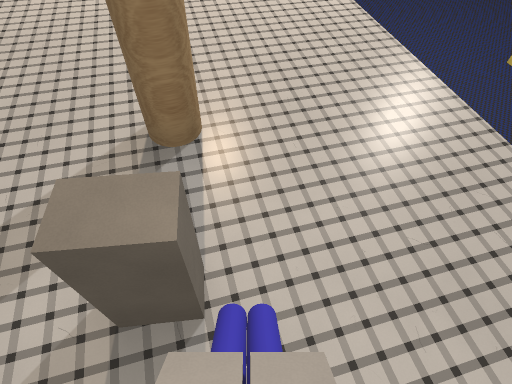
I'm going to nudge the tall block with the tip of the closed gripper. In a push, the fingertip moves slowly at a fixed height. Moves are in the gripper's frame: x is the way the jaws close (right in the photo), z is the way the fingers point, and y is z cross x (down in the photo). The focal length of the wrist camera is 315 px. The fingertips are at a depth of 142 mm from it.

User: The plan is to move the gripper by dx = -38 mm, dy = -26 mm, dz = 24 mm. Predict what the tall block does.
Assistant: It slides, and turns counterclockwise by about 30° (seen from above).

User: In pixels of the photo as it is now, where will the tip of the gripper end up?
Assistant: (173, 253)

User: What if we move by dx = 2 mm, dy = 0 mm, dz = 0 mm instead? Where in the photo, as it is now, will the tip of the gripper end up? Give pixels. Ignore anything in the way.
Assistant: (251, 325)

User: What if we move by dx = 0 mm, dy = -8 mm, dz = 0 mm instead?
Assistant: (247, 309)

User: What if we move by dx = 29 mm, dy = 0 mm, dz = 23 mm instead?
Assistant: (303, 303)

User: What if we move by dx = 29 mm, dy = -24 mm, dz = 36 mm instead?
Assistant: (299, 252)

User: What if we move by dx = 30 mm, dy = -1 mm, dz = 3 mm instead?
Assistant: (311, 319)

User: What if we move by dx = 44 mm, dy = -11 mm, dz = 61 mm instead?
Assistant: (316, 259)

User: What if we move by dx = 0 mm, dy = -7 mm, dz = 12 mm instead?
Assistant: (247, 298)
